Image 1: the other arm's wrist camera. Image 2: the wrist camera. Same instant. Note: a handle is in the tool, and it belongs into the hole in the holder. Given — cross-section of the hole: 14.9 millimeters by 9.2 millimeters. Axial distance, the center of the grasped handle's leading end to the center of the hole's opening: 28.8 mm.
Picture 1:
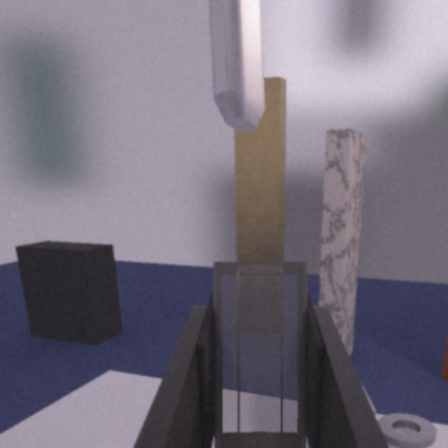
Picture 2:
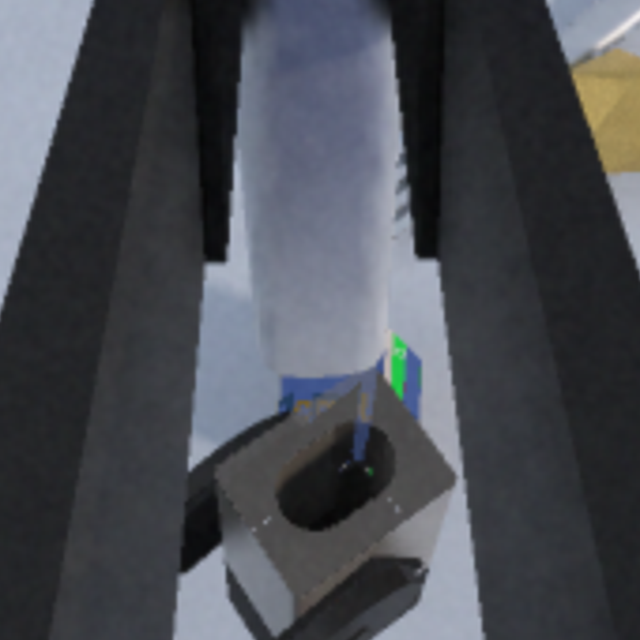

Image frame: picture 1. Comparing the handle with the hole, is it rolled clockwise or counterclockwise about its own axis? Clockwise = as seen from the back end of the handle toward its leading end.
Clockwise
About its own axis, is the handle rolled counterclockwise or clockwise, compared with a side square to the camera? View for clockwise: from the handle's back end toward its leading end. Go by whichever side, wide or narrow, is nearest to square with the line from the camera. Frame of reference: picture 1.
Clockwise
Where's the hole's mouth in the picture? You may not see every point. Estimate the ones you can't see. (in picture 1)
(260, 269)
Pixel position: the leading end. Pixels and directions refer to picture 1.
(240, 124)
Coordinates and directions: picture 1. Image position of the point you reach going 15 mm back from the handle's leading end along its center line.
(237, 47)
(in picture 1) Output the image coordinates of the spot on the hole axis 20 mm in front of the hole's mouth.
(260, 169)
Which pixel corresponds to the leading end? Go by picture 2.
(321, 356)
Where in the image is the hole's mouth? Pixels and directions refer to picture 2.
(336, 475)
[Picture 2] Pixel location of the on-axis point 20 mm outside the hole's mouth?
(341, 416)
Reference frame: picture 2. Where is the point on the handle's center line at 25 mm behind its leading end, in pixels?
(320, 242)
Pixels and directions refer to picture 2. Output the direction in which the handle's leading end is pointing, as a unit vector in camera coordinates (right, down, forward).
[0.01, 0.62, 0.79]
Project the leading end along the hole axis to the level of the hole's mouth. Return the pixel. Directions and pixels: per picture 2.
(315, 447)
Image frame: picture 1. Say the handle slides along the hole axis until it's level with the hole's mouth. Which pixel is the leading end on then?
(241, 269)
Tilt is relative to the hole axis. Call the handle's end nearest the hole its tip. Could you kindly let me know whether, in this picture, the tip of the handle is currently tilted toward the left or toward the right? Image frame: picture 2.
The tip is tilted toward the right.
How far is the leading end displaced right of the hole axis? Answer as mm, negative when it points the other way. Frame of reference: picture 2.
-2.6
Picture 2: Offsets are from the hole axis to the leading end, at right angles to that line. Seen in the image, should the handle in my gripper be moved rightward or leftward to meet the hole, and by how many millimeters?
Rightward, 2.6 mm
